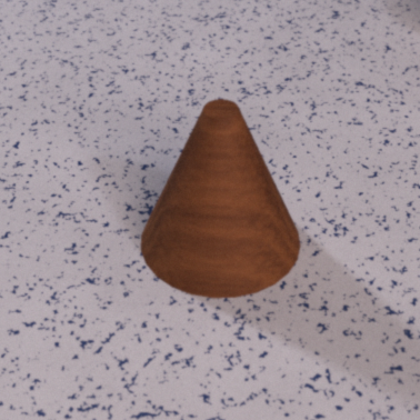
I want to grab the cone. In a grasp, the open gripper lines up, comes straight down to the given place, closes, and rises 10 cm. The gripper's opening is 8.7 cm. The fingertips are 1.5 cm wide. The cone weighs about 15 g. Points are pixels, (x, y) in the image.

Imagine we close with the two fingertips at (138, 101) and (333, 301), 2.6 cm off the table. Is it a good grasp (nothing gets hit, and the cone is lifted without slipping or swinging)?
Yes.
